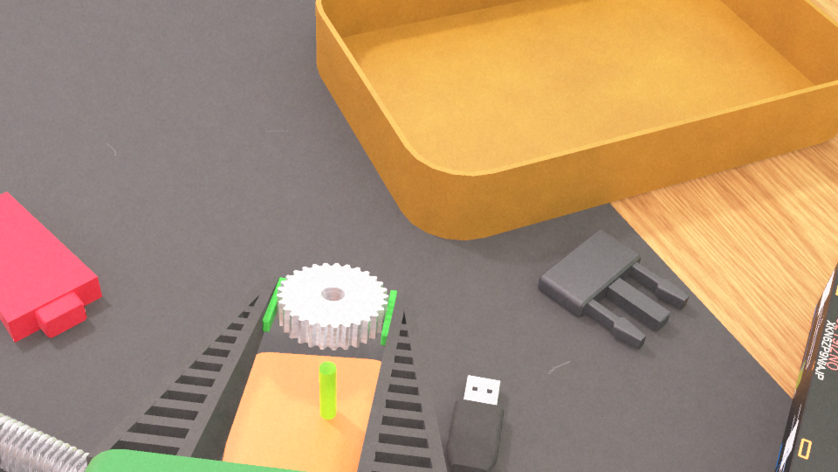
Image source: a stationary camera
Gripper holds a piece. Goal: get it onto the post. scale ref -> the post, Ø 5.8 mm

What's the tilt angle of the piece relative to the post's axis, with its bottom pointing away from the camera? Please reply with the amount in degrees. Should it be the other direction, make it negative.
-12.9
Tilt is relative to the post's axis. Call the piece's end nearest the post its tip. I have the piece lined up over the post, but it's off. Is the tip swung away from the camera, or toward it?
Toward the camera.
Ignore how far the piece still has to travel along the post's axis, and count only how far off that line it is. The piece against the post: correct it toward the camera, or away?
toward the camera
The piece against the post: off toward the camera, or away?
away
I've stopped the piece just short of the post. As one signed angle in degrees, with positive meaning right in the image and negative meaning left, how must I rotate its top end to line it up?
-2.8°
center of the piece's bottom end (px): (331, 316)
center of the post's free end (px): (327, 368)
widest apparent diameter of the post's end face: 17 px
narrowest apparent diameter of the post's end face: 14 px
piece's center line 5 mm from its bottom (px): (332, 303)
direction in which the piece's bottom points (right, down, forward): [-0.09, 0.84, 0.53]
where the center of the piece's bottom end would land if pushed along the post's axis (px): (332, 365)
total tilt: 13.2 degrees
